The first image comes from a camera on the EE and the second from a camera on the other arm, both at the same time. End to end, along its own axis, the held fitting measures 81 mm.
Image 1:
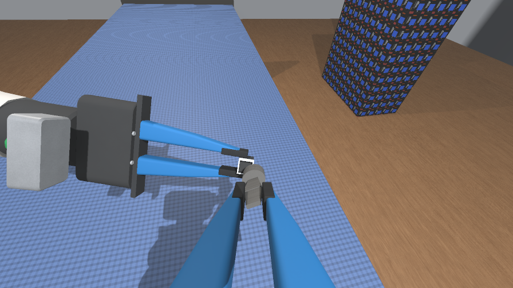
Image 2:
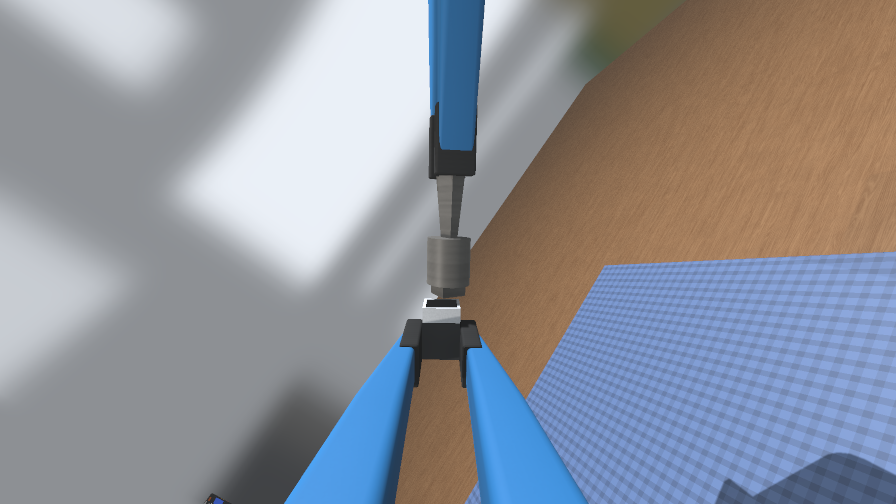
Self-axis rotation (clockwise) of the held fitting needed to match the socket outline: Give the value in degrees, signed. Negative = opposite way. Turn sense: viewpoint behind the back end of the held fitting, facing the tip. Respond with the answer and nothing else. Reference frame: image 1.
29
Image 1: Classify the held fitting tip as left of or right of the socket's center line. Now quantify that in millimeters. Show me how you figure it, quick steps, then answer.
Tip at (253, 171), socket at (245, 167)
Gap along the axis ≈ 1.9 mm
Pushed straight in, it lands at (253, 171)
Its miss has a component of 8.6 px right
Scale that way ≈ 0.9 px/mm
Offset = 8.6 / 0.9 = 9.6 mm
=> right, 9.6 mm
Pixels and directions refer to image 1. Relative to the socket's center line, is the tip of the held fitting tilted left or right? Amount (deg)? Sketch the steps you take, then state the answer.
Tip at (253, 171)
50 mm back along its center line: (253, 188)
If it were straight, that would be at (253, 188)
The difference has a component of 0.2 px left
At about 1.16 px/mm, that's 0.2 / 1.16 = 0.2 mm
Its back end leans asin(0.2 / 50) = 0° that way
=> 0°
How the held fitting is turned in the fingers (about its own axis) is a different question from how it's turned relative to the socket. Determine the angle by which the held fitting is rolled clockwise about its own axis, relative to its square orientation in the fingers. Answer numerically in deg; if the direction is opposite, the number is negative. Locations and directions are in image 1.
-20
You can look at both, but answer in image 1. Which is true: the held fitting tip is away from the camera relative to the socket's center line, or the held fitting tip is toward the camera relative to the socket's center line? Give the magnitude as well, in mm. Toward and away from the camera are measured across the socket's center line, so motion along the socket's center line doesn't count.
away, 3.8 mm
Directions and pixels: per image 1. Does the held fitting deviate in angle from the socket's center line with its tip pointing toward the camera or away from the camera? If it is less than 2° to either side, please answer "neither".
neither
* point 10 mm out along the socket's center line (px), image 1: (245, 169)
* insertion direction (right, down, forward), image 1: [-0.02, -0.16, 0.99]
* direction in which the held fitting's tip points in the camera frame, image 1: [-0.01, -0.16, 0.99]
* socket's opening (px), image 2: (441, 303)
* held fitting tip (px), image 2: (447, 294)
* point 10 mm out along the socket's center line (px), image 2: (441, 282)
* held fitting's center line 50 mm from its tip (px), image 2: (449, 192)
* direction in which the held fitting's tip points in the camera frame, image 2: [-0.02, 0.99, 0.12]
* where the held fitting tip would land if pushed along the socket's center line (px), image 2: (447, 298)
